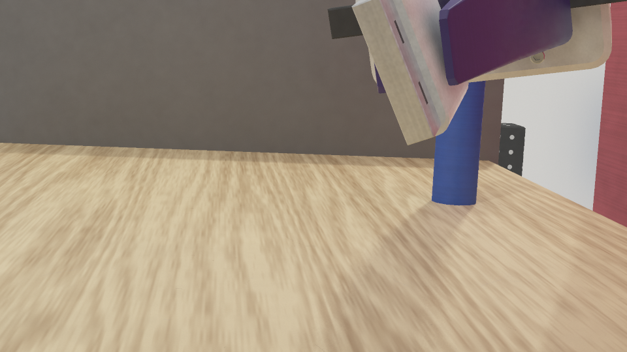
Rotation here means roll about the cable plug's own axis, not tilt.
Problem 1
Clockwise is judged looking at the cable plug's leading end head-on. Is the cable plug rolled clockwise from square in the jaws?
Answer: no
